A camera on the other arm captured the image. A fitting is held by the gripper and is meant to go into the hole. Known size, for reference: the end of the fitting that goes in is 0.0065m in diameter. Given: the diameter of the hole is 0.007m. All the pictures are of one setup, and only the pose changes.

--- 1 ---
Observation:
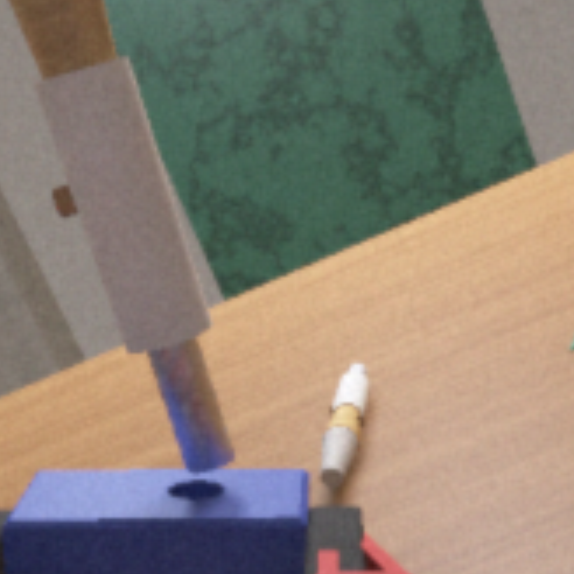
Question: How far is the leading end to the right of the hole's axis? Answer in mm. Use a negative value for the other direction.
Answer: +2.1
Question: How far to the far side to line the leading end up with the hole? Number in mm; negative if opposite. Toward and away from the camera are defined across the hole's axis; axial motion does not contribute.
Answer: -1.9
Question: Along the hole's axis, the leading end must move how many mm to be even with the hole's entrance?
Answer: 2.7 mm

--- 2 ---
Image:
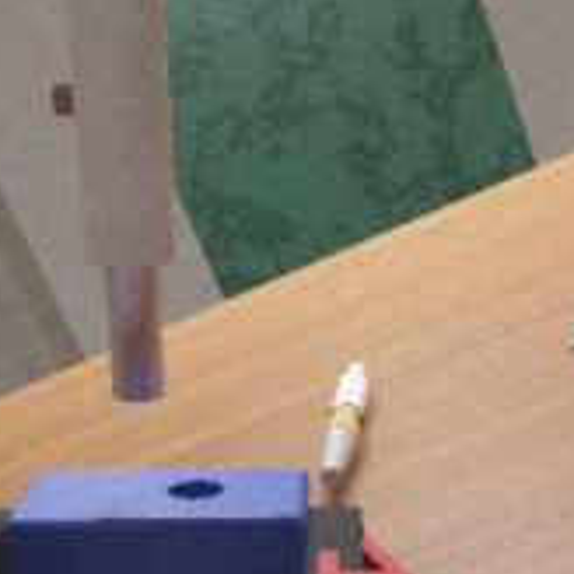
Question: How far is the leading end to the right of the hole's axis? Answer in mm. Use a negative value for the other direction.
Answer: -6.3
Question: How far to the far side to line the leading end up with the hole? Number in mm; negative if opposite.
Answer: -5.0
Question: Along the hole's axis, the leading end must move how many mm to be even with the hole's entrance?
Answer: 10.8 mm
